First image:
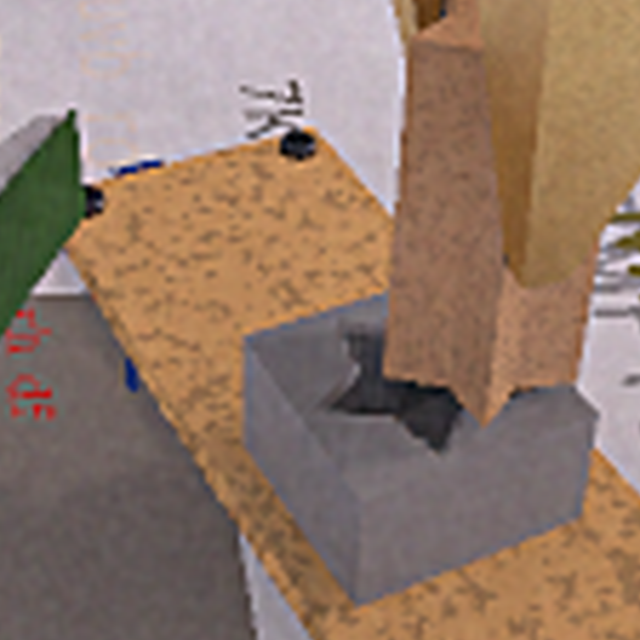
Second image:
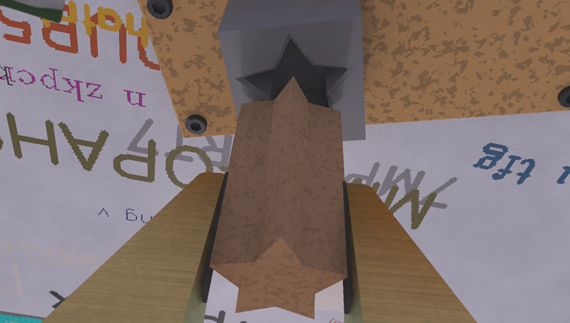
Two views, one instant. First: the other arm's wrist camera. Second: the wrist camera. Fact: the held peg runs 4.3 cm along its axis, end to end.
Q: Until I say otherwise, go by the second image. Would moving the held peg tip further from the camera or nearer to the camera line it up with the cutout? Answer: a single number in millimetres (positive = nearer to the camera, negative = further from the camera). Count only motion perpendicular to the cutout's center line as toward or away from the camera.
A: +6.8
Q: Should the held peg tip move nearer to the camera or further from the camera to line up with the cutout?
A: Nearer
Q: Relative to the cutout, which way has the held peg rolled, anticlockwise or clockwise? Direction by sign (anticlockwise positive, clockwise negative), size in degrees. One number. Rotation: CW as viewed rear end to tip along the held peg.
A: -11
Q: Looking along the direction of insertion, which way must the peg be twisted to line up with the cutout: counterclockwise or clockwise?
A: counterclockwise
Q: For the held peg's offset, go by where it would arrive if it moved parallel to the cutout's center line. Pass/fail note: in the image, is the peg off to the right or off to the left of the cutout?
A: Off to the left
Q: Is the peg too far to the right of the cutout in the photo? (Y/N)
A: N
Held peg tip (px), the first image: (479, 357)
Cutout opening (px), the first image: (418, 375)
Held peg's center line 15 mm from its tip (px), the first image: (491, 252)
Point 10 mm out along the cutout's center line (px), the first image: (424, 307)
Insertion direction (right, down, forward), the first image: [-0.12, 0.83, 0.55]
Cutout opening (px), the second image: (296, 89)
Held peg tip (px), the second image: (290, 120)
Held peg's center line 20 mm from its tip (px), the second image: (285, 182)
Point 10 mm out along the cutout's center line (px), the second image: (295, 117)
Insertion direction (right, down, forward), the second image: [0.05, -0.66, 0.75]
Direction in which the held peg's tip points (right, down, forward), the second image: [0.05, -0.66, 0.75]
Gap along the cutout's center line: 1.9 mm
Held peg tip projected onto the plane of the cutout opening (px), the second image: (290, 115)
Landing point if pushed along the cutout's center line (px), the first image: (477, 370)
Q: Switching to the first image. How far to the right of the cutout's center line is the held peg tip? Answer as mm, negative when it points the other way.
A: +6.6
